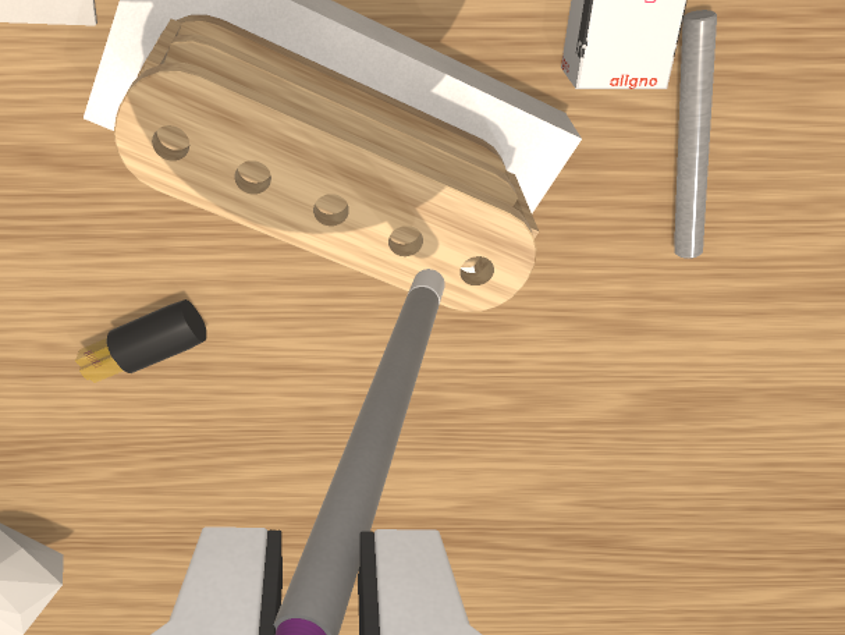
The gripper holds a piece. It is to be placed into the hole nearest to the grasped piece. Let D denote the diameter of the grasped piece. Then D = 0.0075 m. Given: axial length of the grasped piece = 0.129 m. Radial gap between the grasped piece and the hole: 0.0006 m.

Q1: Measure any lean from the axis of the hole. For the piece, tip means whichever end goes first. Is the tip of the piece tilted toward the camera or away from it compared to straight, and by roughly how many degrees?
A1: Away from the camera, 13.2°
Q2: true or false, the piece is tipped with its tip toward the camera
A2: false
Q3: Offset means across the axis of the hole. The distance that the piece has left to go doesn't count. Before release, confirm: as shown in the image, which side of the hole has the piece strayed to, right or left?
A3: Right
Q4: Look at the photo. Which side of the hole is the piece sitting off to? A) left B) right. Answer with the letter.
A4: B
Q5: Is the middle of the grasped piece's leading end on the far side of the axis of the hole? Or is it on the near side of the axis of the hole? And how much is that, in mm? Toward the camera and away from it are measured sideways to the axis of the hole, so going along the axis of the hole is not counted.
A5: Far side, 4.3 mm
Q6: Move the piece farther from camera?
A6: No
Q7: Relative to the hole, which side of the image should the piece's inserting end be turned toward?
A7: Left
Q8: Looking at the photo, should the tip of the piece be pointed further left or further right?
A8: It should be pointed further left.
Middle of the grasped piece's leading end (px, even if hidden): (429, 282)
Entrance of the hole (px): (405, 241)
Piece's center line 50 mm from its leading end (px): (395, 377)
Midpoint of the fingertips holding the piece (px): (320, 555)
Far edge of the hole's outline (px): (408, 256)
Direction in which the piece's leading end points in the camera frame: [0.23, -0.39, 0.89]
